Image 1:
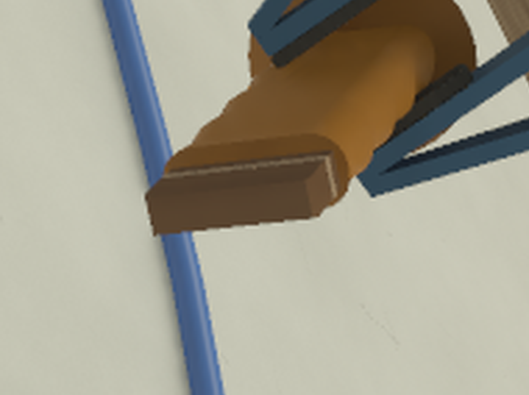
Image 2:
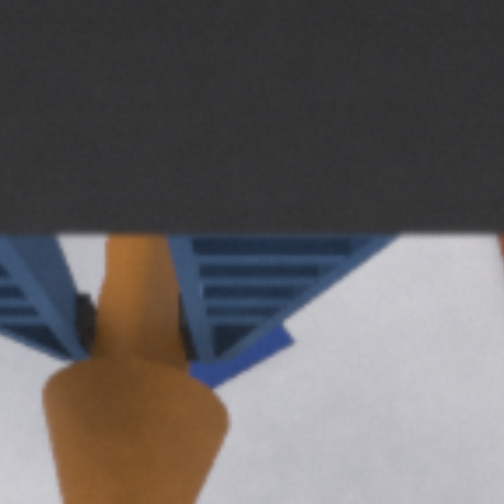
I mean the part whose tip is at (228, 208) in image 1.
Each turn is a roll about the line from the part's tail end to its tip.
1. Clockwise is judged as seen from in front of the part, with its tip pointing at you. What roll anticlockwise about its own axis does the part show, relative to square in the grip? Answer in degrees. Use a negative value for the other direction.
-25
